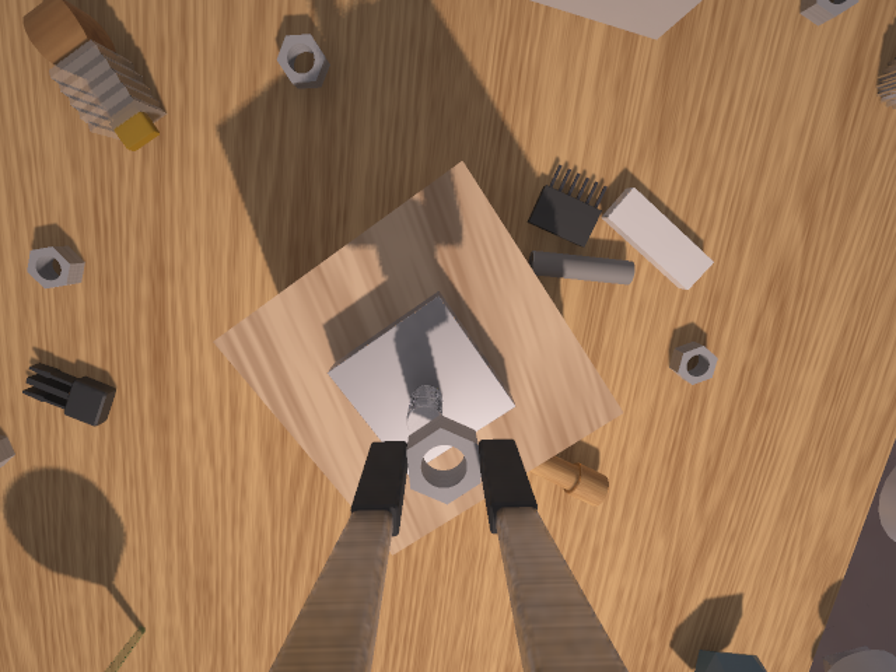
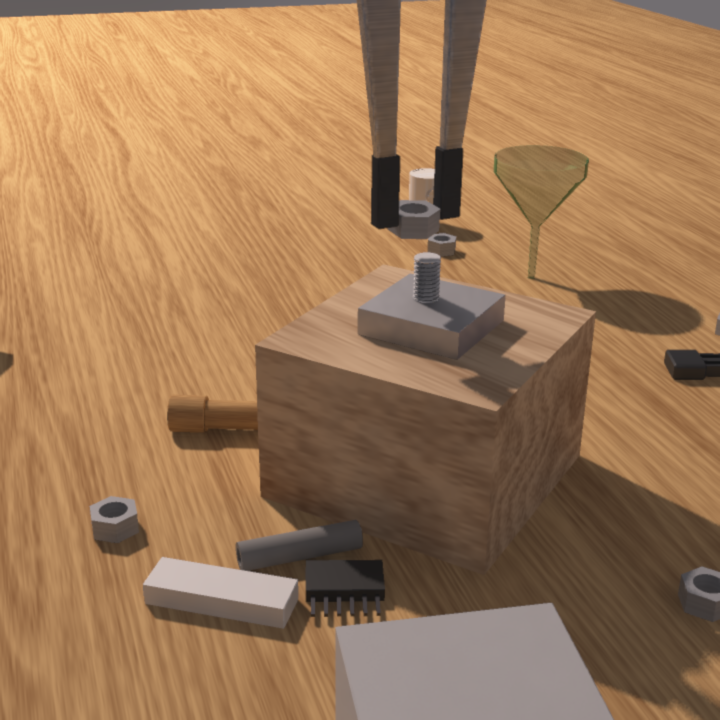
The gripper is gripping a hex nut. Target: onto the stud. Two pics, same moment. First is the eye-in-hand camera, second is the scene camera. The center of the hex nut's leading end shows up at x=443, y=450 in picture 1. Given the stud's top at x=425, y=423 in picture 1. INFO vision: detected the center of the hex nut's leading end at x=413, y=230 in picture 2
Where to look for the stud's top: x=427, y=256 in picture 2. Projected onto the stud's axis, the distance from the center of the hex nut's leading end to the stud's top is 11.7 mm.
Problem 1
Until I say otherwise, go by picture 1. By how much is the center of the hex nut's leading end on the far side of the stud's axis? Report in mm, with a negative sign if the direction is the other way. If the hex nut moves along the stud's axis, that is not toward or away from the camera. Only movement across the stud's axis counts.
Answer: 3.2
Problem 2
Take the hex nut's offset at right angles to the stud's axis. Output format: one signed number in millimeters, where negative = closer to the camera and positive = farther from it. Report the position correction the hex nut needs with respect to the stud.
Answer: -3.2
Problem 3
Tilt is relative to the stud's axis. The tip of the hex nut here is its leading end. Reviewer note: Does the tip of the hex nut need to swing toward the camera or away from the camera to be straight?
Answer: The tip needs to swing 3° toward the camera.
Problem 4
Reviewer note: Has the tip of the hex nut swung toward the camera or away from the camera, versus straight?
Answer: The tip has swung 3° away from the camera.
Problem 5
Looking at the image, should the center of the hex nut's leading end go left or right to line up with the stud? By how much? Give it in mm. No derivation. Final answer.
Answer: Left, 5.8 mm
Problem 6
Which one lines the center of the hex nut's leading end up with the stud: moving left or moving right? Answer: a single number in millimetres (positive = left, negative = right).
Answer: 5.8
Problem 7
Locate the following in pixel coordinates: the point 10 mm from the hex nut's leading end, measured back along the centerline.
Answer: x=444, y=466
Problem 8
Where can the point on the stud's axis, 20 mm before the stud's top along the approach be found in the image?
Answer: x=422, y=454
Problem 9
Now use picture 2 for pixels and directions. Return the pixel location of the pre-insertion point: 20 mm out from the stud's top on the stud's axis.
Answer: x=429, y=212
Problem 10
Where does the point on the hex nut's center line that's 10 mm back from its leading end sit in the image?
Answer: x=414, y=208
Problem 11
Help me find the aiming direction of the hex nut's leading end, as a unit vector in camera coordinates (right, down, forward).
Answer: [-0.02, 0.88, 0.48]
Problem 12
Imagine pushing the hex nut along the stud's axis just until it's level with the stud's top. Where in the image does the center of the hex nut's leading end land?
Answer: x=412, y=256
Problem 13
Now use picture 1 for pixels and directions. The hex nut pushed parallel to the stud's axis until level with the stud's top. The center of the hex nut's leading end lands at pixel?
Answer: x=443, y=432
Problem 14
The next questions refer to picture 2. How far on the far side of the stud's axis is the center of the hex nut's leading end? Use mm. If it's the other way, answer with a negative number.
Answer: 0.2
